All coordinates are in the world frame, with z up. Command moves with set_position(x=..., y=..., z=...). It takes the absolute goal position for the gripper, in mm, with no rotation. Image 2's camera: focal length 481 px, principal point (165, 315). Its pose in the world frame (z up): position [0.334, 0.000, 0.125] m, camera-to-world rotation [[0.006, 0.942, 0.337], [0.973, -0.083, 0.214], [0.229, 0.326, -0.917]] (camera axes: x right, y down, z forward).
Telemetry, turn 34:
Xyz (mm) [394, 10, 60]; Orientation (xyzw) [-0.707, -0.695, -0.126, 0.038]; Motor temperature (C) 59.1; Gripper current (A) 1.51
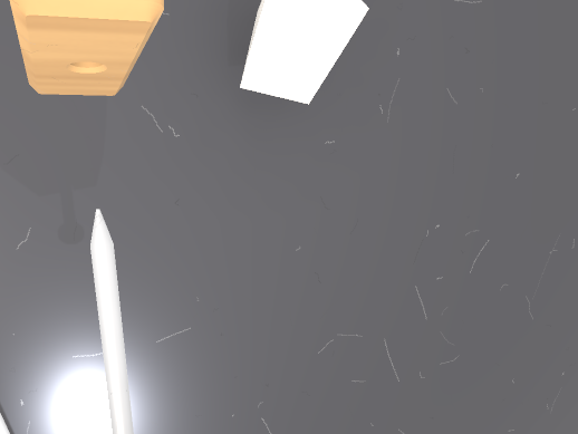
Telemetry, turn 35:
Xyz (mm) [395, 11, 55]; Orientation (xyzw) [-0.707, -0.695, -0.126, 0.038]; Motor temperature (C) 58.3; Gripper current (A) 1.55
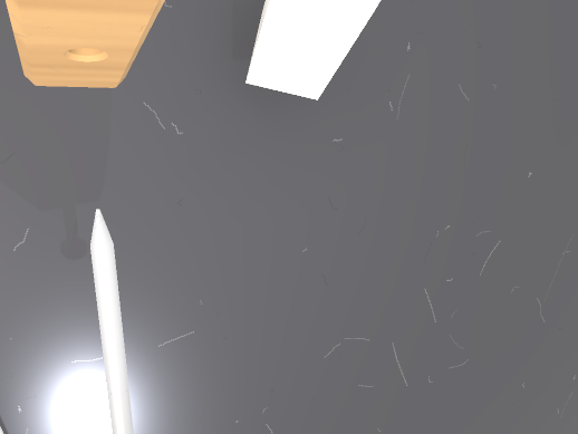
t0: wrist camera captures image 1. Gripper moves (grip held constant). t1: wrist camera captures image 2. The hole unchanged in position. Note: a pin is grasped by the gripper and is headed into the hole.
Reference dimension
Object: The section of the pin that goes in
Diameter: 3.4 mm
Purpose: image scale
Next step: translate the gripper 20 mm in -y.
set_position(x=395, y=-9, z=55)
